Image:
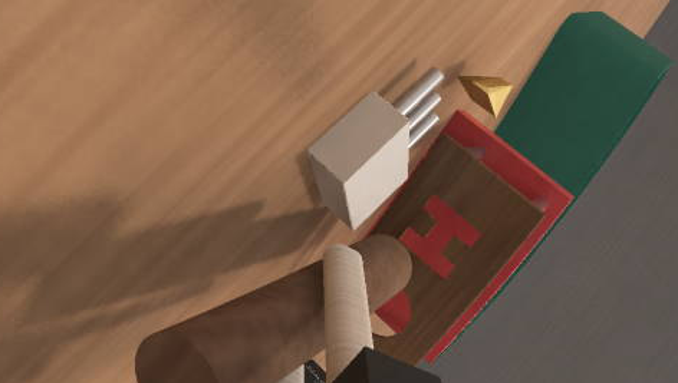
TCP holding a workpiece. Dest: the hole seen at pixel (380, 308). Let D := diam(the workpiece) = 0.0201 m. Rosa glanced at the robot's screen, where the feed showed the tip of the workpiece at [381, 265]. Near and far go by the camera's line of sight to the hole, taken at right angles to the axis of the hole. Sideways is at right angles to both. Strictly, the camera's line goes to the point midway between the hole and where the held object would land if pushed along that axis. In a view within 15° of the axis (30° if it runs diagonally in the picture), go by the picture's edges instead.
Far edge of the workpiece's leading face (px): [356, 278]
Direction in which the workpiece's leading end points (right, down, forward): [0.47, 0.04, 0.88]
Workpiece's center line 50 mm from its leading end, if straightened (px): [294, 303]
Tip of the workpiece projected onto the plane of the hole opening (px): [394, 259]

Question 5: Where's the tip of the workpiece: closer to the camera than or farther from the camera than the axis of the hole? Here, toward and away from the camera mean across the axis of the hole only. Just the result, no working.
Closer
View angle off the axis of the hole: 29 degrees

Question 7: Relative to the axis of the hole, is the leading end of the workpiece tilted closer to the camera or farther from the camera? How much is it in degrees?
Farther, 1 degree
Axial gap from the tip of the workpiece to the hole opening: 9.9 mm

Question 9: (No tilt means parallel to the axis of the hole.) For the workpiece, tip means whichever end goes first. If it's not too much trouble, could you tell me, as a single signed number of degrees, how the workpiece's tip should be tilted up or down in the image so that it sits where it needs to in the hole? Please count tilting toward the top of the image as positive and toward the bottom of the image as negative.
-3°

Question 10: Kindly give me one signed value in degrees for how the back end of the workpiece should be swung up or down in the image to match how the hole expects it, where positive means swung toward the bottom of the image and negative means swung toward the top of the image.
-3°
